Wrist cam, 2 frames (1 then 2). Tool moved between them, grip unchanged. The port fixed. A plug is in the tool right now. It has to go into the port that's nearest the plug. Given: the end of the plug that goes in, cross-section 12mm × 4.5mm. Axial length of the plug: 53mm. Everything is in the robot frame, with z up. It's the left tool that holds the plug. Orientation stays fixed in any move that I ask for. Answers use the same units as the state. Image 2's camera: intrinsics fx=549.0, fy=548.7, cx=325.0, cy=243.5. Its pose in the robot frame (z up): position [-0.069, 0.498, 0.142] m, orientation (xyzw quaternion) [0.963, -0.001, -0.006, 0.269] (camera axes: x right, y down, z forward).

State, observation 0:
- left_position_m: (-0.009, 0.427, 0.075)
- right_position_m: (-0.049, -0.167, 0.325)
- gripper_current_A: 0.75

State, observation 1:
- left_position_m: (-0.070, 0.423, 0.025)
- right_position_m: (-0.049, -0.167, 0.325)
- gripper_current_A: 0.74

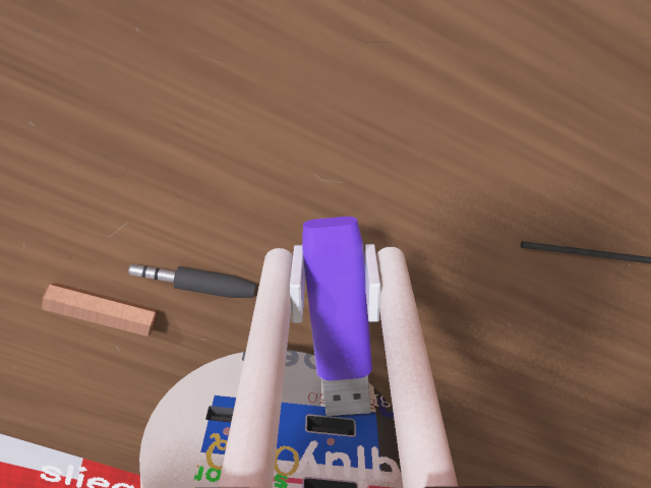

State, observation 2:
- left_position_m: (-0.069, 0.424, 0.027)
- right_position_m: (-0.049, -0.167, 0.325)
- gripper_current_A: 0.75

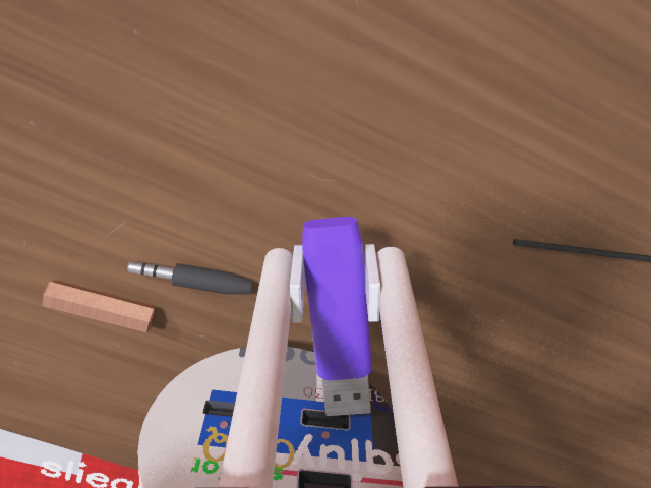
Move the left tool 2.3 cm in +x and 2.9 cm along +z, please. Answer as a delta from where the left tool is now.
(0.023, 0.000, 0.029)
